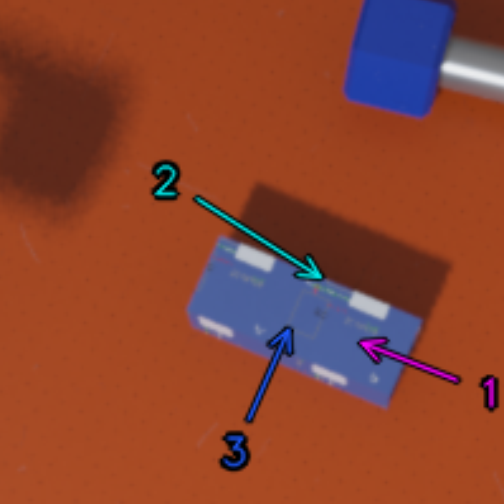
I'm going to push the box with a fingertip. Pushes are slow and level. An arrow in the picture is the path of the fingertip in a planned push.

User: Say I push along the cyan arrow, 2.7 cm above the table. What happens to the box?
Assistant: It slides along with almost no turn.
